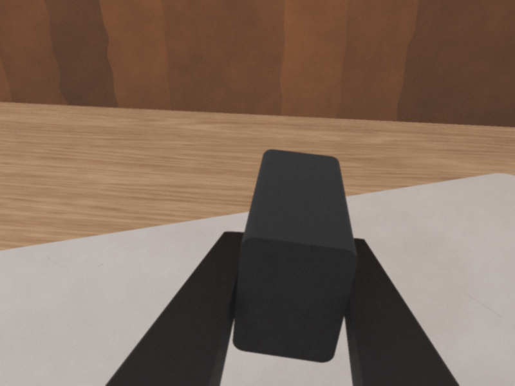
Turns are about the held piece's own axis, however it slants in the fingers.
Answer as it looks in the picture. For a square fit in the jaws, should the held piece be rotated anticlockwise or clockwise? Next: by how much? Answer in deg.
anticlockwise, 5°
